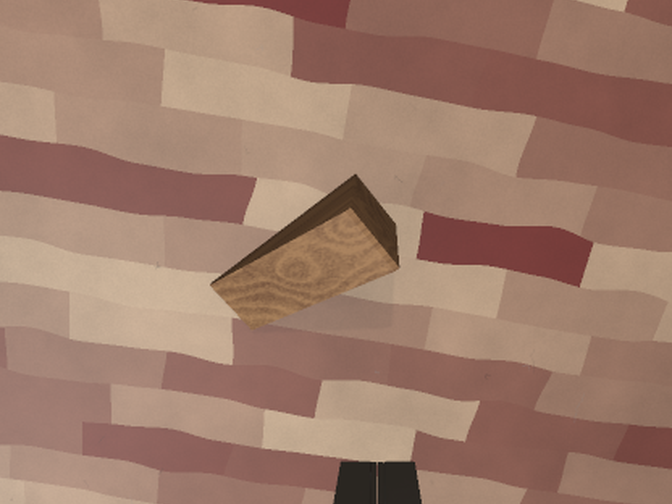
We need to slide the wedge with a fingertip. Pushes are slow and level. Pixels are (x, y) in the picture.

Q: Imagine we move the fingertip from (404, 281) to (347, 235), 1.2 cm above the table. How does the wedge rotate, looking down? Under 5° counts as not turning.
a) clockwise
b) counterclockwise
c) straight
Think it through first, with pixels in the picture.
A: In the picture, it goes mostly left.
The center of mass is at (319, 252). Projected to the push's height, it's at (320, 248).
The push's line passes above the center of mass.
Pushing left, above the center of mass, turns it counterclockwise.
Answer: b
